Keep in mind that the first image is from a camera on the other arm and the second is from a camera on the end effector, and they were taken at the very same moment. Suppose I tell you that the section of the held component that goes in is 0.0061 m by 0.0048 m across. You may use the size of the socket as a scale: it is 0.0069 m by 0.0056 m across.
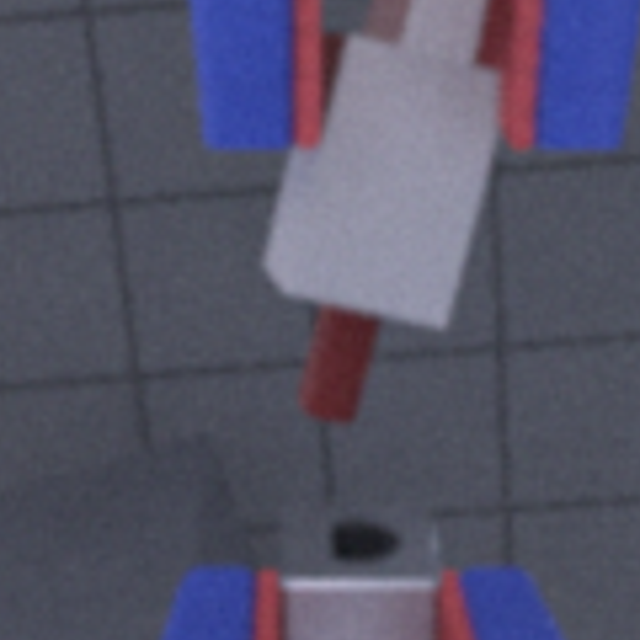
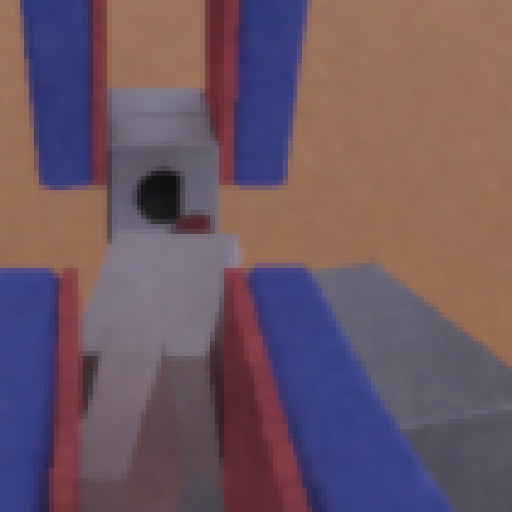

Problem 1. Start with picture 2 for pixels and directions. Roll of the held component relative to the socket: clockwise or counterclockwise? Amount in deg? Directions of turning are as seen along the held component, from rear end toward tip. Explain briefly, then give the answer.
Across its tip, its midline runs from (179, 233) to (220, 234)
Matched to the socket, that would run from (178, 231) to (220, 236)
So it's rolled about 7° counterclockwise
Final answer: 7° counterclockwise
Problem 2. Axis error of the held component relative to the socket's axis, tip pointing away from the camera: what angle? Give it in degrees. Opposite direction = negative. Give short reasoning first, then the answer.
Tip at (199, 234)
30 mm back along its center line: (147, 409)
If it were straight, that would be at (225, 355)
The difference has a component of 48.3 px farther from the camera
At about 9.65 px/mm, that's 48.3 / 9.65 = 5.0 mm
Its rear end leans asin(5.0 / 30) = 10° that way, so its tip points closer to the camera
Final answer: -10
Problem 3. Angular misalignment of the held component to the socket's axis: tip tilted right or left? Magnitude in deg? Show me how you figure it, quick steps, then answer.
Tip at (199, 234)
30 mm back along its center line: (147, 409)
If it were straight, that would be at (225, 355)
The difference has a component of 87.0 px left
At about 10.6 px/mm, that's 87.0 / 10.6 = 8.2 mm
Its rear end leans asin(8.2 / 30) = 16° that way, so its tip points right
Final answer: 16° right
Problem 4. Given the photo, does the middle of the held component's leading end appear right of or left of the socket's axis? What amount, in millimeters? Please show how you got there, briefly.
Tip at (199, 234), socket at (164, 197)
Gap along the axis ≈ 12.6 mm
Pushed straight in, it lands at (191, 195)
Its miss has a component of 27.2 px right
Scale that way ≈ 8.17 px/mm
Offset = 27.2 / 8.17 = 3.3 mm
Final answer: 3.3 mm right
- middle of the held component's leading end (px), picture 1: (320, 412)
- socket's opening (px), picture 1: (357, 541)
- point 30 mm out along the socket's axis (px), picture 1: (364, 213)
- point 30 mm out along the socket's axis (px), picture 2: (180, 300)
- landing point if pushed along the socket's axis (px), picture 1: (319, 542)
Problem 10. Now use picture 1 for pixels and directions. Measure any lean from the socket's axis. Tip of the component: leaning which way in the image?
Left
